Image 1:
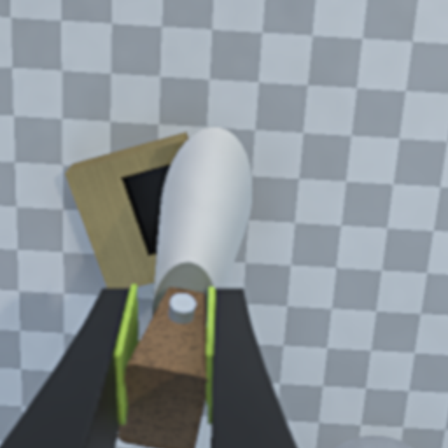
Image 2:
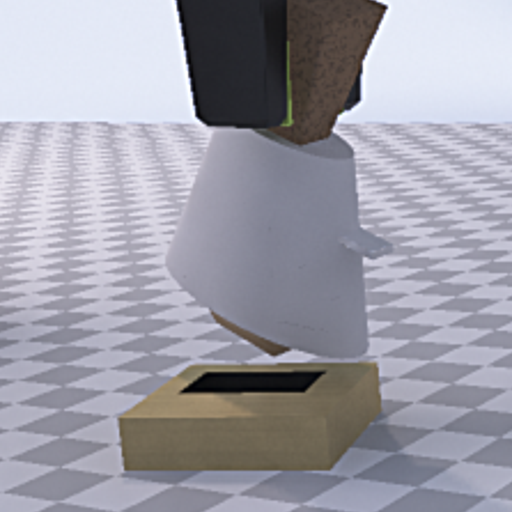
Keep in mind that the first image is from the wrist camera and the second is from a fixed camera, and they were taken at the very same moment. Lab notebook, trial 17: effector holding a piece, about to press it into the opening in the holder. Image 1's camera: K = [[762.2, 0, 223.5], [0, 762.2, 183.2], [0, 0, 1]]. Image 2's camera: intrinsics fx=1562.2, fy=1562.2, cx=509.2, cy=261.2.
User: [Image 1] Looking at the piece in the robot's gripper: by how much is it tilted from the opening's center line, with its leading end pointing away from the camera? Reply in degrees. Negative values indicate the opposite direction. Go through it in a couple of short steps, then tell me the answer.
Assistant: If it were straight, the piece would be seen about 19° from end-on
It's seen about 39° from end-on
Its tail end leans 39 - 19 = 20° farther from the camera, so its leading end points closer to the camera
Answer: -20
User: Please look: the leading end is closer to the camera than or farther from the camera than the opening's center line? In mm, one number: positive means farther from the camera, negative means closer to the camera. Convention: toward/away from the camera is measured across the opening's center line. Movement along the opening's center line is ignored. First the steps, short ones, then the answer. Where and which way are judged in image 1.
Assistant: Image 1: leading end at [209, 189], opening at [158, 211]
Image 2: leading end at [259, 333], opening at [253, 382]
Let g be the gap along the axis, d the offset away from image 1's camera, and s the offset to the right in image 1
s ≈ 13.1 mm
In image 1 it looks -9.3 mm out along the axis: 0.36 g + 0.93 d - 0.08 s = -9.3
In image 2 it looks 9.6 mm out along the axis: 0.96 g - 0.19 d + 0.18 s = 9.6
Solving: g = 5.4 mm, d = -11.0 mm
Answer: -11.0
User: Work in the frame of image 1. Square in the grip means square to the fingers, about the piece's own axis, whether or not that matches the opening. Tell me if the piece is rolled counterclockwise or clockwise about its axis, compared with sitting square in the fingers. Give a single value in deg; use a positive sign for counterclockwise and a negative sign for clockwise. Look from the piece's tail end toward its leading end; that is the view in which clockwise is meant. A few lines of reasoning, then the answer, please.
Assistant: Across its leading end, its midline runs from [194, 186] to [224, 192]
Square in the fingers, that would run from [194, 188] to [224, 190]
So it's rolled about 8° clockwise
Answer: -8
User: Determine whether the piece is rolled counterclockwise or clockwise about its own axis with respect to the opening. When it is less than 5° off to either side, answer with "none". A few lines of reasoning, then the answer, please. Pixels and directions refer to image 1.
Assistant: Across its leading end, its midline runs from [194, 186] to [224, 192]
Matched to the opening, that would run from [195, 192] to [224, 187]
So it's rolled about 26° clockwise
Answer: clockwise
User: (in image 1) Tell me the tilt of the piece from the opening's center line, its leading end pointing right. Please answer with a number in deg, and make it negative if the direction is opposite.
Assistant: 3
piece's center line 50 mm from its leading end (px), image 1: [180, 324]
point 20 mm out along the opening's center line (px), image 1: [151, 237]
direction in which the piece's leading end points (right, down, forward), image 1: [0.12, -0.61, 0.79]
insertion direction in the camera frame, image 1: [0.01, -0.31, 0.95]
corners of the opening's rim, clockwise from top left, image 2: [176, 393], [205, 372], [327, 370], [304, 392]
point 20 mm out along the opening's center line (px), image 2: [243, 281]
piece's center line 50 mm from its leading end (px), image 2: [291, 107]
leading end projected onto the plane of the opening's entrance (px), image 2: [262, 359]
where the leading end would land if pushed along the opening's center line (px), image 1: [210, 183]
